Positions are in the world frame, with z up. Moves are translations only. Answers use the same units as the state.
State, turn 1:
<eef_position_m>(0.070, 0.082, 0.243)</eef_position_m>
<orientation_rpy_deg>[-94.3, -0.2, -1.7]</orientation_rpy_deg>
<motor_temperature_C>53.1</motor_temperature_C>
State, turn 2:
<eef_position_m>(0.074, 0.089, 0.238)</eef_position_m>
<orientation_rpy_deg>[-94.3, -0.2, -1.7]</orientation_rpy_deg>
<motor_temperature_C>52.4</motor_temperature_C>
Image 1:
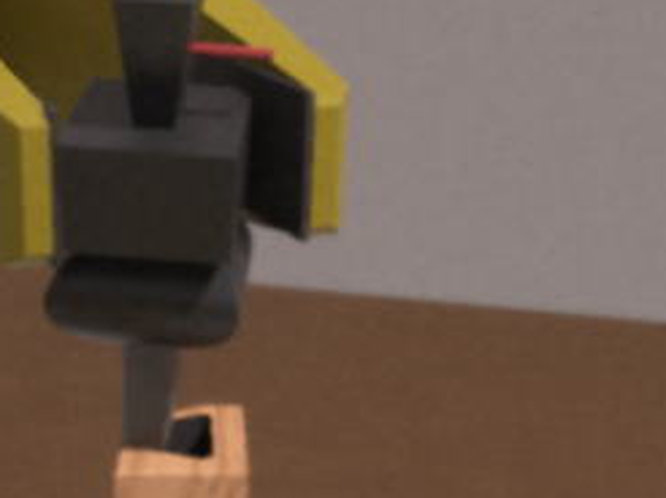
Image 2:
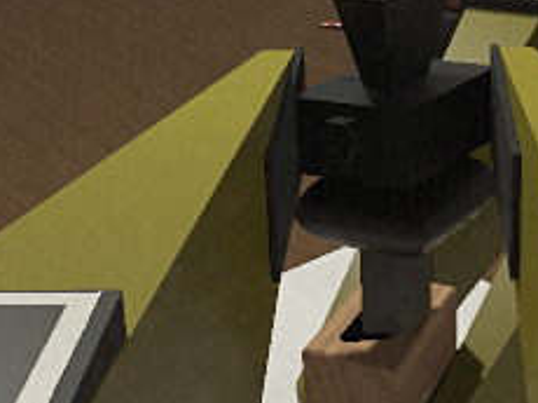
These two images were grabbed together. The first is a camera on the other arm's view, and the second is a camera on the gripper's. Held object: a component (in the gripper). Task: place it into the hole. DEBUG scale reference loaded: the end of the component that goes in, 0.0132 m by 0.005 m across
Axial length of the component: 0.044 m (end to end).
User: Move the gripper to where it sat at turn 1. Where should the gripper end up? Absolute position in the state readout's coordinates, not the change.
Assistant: (0.070, 0.082, 0.243)
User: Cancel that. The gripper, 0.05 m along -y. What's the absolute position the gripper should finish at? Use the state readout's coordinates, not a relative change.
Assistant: (0.074, 0.039, 0.238)
